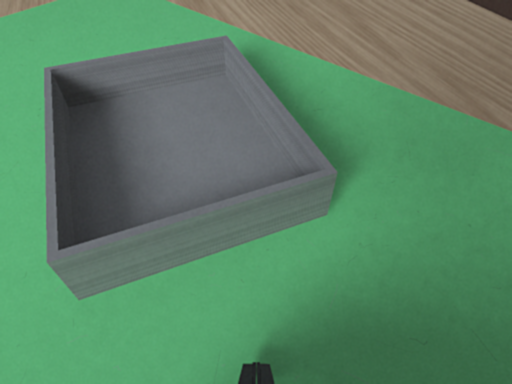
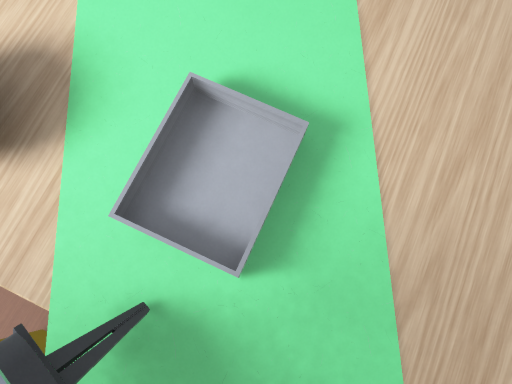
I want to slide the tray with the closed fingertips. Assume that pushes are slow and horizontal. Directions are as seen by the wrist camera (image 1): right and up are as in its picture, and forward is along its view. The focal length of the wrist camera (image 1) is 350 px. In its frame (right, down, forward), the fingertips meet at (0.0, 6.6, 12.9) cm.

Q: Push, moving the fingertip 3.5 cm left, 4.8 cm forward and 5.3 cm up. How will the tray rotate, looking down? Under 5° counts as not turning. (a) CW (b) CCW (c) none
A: c
